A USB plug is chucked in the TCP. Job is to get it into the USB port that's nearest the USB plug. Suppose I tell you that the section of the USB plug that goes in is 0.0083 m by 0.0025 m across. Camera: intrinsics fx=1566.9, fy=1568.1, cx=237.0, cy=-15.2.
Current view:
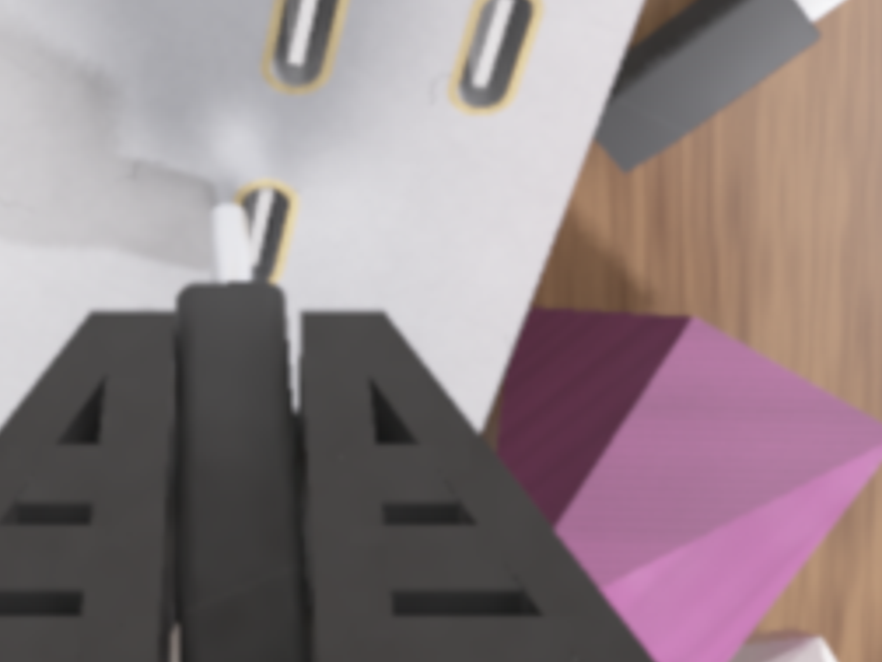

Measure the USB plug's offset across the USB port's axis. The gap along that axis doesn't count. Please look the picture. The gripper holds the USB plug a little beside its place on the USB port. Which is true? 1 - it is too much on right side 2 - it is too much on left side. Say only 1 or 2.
2

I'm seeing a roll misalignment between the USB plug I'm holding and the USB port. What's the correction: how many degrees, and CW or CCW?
9° CW

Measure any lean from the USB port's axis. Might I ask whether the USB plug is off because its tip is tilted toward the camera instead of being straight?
Yes

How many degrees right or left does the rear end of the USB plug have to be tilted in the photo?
2° left.

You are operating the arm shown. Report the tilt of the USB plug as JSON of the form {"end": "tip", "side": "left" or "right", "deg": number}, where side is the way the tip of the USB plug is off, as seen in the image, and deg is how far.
{"end": "tip", "side": "left", "deg": 2}

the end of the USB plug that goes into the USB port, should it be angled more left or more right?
right
